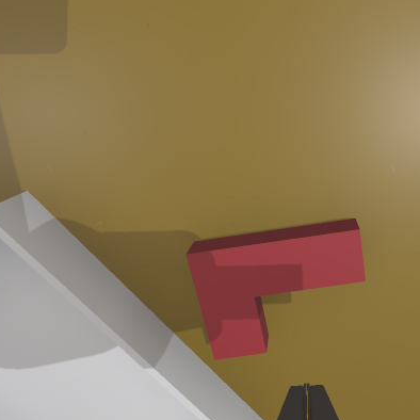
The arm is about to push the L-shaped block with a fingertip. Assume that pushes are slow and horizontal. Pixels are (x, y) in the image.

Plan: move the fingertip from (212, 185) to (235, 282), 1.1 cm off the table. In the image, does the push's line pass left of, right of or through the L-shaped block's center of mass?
Left of it

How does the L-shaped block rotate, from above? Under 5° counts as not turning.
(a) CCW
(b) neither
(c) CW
a
